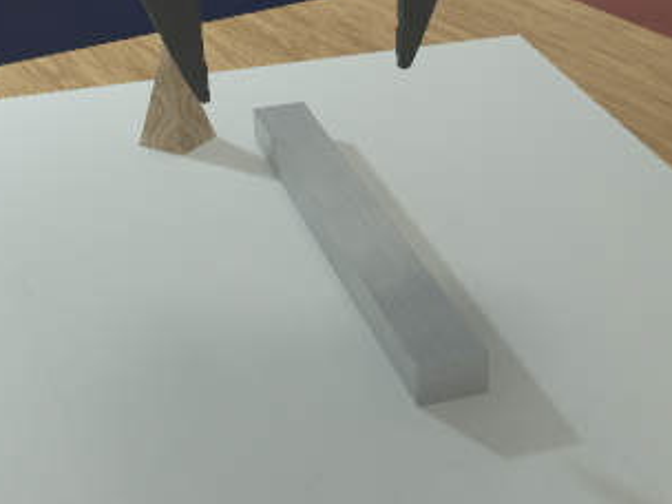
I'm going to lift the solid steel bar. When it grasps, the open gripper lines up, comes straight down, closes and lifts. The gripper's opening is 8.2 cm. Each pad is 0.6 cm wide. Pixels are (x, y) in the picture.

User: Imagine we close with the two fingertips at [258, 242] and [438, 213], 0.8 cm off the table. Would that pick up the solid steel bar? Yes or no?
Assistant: Yes
